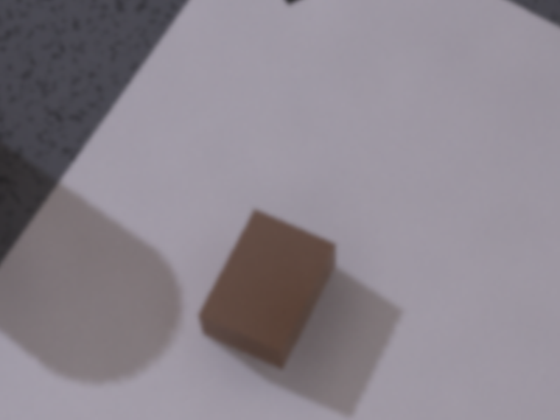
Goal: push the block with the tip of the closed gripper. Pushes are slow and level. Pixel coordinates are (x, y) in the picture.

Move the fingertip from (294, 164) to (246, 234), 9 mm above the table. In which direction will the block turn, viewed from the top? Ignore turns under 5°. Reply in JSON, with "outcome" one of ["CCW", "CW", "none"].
{"outcome": "CCW"}

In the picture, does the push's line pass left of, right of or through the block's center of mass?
Left of it

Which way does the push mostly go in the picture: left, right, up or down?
down
